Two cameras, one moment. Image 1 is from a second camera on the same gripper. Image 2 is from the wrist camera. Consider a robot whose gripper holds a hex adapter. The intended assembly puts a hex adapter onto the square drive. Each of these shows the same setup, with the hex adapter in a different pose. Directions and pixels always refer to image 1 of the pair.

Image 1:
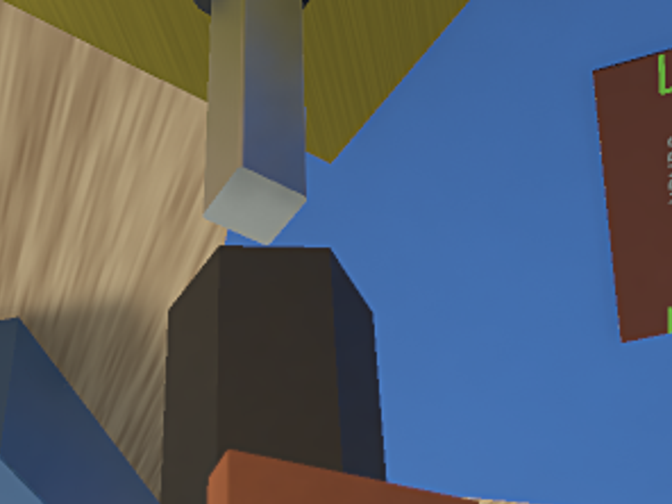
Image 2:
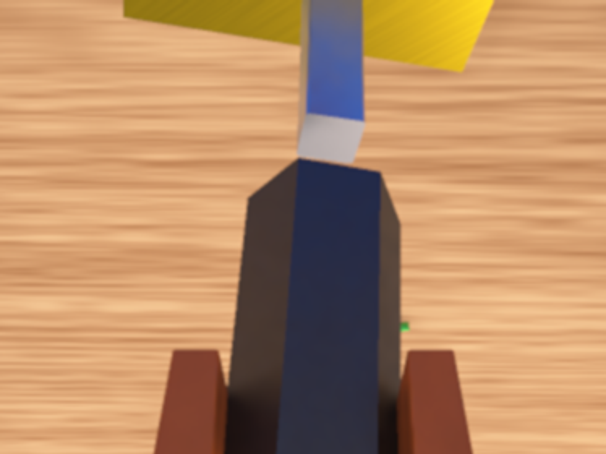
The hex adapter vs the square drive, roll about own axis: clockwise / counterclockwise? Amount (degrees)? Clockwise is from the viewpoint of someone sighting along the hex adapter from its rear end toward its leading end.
Clockwise, 1°
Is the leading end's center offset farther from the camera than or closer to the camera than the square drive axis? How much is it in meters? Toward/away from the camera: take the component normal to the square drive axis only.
0.000 m
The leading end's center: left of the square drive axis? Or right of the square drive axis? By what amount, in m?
Right, 0.002 m
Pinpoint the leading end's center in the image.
x=271, y=309
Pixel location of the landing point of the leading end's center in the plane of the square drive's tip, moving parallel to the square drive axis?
x=271, y=208
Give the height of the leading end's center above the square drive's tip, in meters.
0.015 m

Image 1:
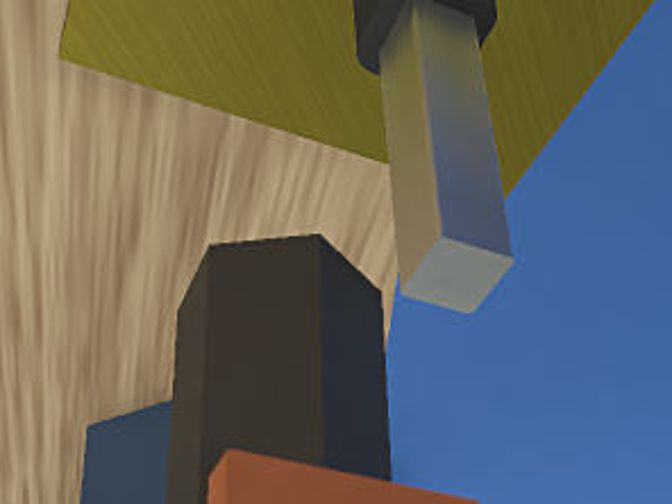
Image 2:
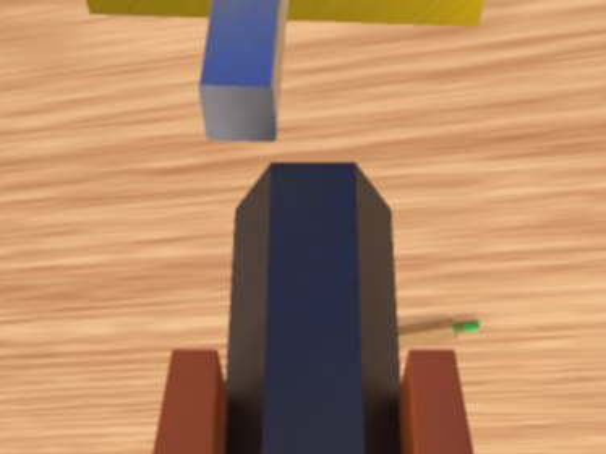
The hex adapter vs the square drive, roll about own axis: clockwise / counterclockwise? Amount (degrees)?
0°
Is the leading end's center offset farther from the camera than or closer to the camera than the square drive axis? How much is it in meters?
0.000 m
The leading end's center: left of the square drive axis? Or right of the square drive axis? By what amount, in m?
Left, 0.020 m
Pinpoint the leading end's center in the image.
x=278, y=299
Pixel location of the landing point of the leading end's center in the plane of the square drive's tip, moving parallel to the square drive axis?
x=278, y=295
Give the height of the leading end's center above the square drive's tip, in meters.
0.001 m

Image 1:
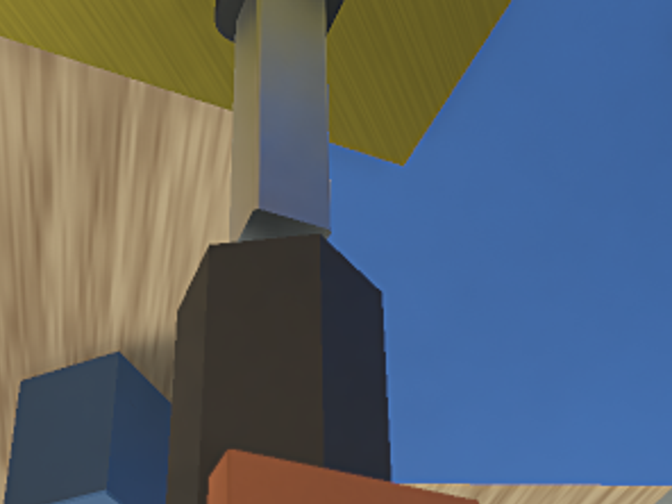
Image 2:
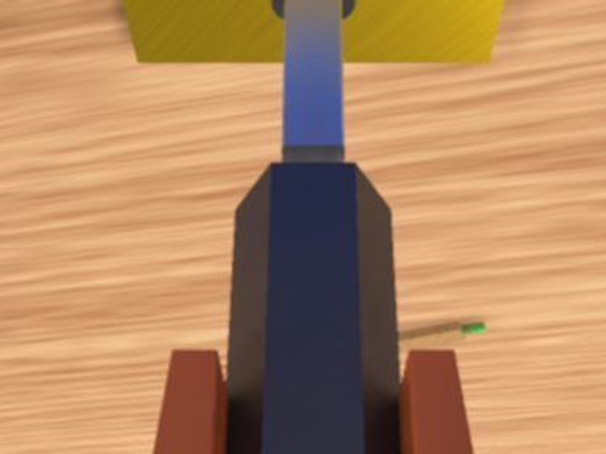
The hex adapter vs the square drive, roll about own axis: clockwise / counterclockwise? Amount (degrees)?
0°
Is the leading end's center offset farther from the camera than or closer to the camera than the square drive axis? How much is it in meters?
0.000 m
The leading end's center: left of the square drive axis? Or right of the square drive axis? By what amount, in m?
0.000 m
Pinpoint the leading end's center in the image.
x=278, y=299
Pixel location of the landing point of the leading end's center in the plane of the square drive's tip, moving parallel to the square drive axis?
x=278, y=246
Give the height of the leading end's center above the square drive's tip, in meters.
0.008 m

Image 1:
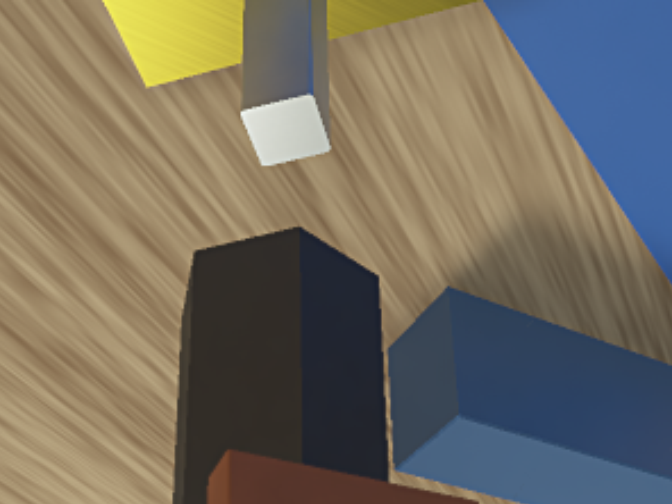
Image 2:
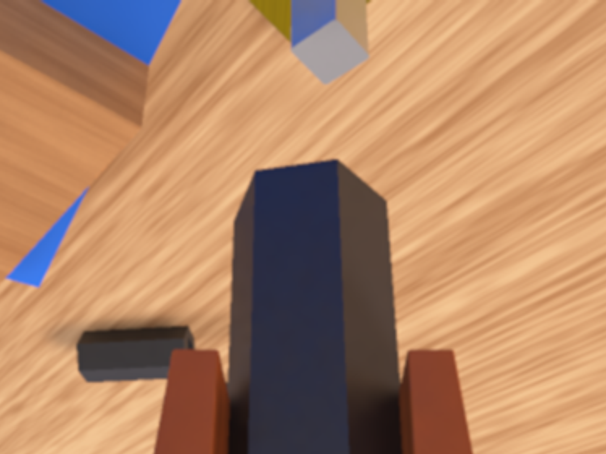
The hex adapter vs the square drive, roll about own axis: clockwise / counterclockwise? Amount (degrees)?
Clockwise, 28°
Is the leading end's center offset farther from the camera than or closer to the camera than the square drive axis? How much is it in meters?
Closer, 0.004 m
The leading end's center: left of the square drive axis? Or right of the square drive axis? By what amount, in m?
Left, 0.001 m
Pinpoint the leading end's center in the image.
x=277, y=295
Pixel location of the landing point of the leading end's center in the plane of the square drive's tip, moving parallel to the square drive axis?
x=278, y=104
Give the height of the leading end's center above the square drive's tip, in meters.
0.030 m

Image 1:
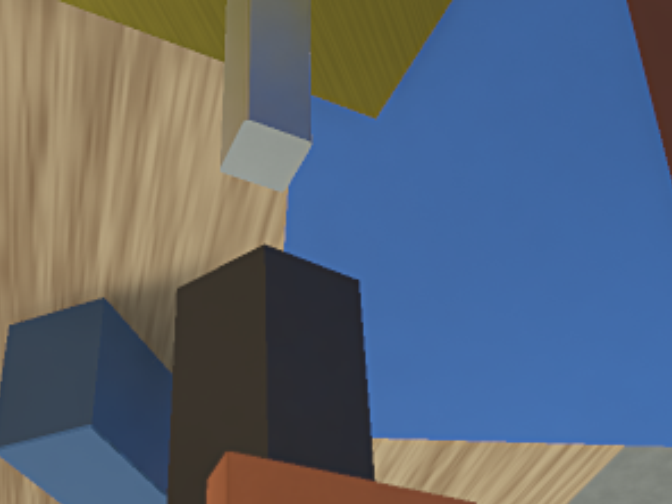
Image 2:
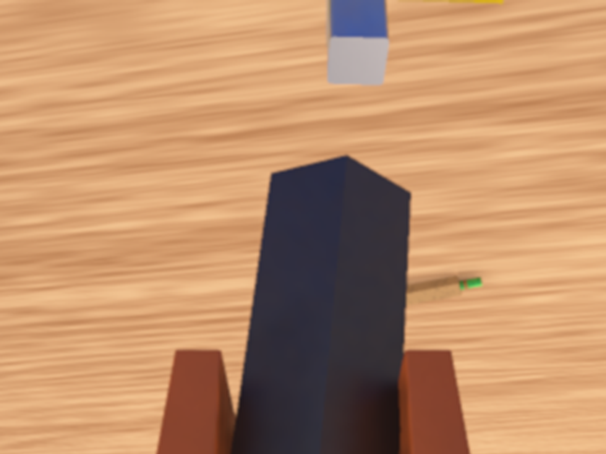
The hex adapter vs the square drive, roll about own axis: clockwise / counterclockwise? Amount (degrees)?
Counterclockwise, 26°
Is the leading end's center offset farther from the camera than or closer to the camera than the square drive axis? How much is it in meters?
Closer, 0.004 m
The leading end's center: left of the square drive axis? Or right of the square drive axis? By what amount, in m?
Right, 0.001 m
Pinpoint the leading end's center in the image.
x=270, y=319
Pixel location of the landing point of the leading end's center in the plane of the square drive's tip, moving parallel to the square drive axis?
x=272, y=134
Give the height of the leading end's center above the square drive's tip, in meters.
0.029 m

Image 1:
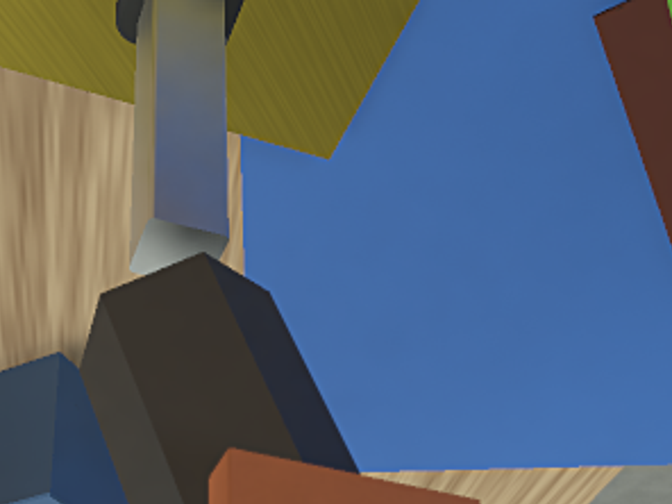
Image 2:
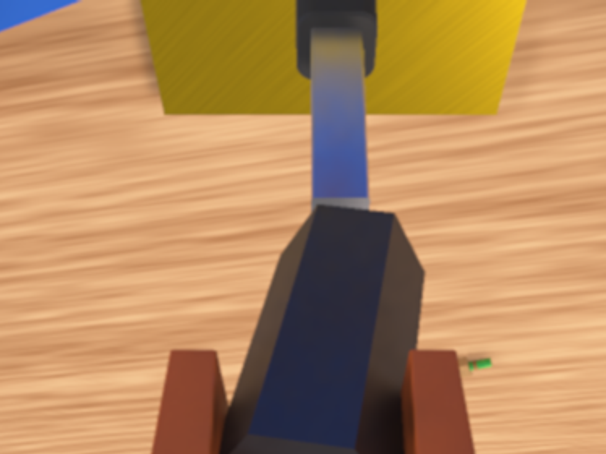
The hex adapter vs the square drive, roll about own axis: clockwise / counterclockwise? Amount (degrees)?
0°
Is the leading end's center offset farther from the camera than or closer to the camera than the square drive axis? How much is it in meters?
Farther, 0.002 m
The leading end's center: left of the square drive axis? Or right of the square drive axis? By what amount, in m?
0.000 m
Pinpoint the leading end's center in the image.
x=173, y=329
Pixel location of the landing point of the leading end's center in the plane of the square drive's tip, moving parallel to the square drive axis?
x=174, y=264
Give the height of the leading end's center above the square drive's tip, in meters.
0.009 m
